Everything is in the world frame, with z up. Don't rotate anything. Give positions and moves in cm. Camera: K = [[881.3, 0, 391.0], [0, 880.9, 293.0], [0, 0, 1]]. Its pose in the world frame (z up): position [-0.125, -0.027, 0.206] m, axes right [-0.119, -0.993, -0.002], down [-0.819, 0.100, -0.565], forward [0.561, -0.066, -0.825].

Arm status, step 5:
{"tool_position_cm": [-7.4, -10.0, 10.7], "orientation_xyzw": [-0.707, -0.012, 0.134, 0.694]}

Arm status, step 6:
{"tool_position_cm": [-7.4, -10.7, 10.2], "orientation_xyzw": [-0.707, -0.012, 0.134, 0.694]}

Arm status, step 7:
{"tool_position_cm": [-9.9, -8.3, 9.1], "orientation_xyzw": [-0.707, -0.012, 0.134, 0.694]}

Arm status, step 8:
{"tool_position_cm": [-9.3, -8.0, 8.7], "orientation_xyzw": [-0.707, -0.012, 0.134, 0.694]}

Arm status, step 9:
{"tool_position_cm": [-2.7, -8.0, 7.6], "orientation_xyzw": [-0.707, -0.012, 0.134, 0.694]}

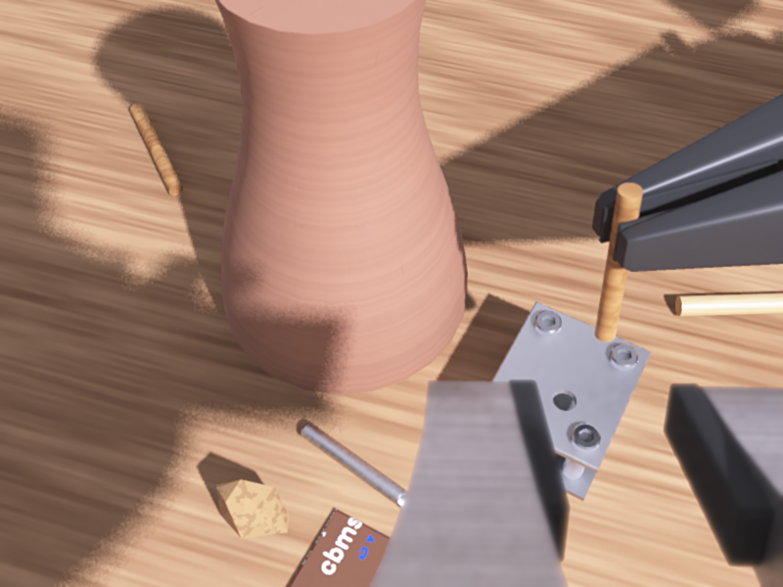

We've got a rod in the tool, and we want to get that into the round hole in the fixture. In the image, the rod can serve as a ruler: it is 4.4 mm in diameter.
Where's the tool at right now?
[-2.7, -8.0, 7.6]
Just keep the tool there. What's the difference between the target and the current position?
[0.0, 0.0, 0.0]
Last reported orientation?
[-0.707, -0.012, 0.134, 0.694]
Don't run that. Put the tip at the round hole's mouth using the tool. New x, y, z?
[-2.8, -7.5, 4.9]
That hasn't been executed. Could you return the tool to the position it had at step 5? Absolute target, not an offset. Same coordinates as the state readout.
[-7.4, -10.0, 10.7]
